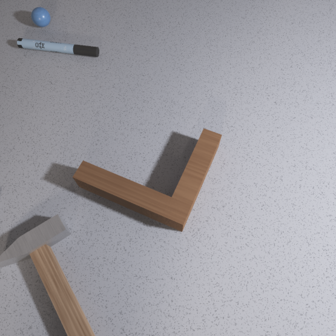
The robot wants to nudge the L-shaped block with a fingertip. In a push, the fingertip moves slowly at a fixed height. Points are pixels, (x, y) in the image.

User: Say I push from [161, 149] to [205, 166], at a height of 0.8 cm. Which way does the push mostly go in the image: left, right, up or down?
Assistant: right

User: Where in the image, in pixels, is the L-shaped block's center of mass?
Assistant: [159, 184]

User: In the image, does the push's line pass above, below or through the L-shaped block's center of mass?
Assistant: Above it

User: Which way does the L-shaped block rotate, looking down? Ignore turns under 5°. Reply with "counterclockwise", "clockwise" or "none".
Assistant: clockwise
